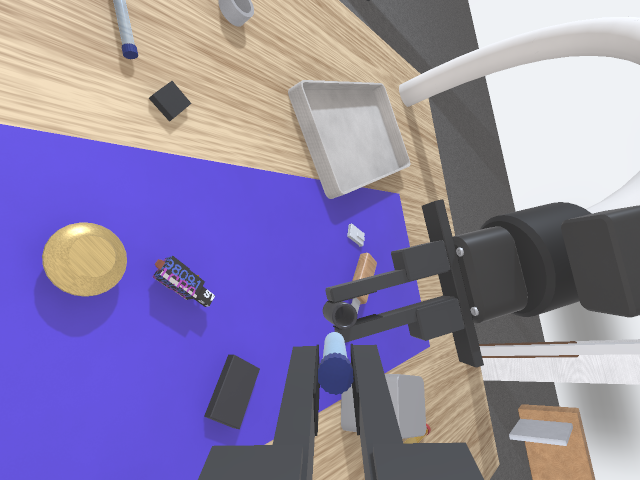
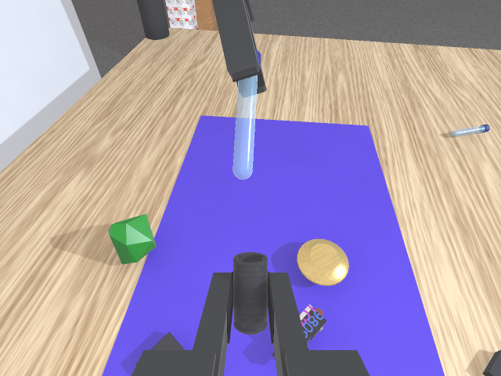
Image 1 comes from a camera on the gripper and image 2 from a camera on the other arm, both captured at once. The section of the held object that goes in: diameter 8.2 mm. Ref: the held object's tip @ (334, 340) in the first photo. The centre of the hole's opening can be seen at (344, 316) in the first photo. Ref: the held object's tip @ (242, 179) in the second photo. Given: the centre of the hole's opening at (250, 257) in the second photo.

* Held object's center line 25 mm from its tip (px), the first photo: (334, 353)
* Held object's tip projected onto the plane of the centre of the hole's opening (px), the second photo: (242, 247)
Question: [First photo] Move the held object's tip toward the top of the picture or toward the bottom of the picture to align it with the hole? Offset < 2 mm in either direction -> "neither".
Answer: Up
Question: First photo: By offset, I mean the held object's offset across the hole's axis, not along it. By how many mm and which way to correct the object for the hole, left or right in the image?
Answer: 11.6 mm right
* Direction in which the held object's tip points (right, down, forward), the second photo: [-0.05, 0.99, -0.09]
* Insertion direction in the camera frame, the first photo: [-0.17, 0.08, 0.98]
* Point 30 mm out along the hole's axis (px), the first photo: (361, 324)
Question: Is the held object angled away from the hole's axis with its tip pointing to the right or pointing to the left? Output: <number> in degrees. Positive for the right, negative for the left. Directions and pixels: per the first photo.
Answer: 12
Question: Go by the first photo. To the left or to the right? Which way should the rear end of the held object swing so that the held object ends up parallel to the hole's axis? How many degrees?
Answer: 12° right
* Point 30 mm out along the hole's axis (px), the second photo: (250, 179)
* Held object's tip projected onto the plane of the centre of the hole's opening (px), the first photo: (322, 329)
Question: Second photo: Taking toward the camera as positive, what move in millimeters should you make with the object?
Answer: 12.8 mm
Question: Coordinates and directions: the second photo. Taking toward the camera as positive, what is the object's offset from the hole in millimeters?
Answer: -12.8 mm
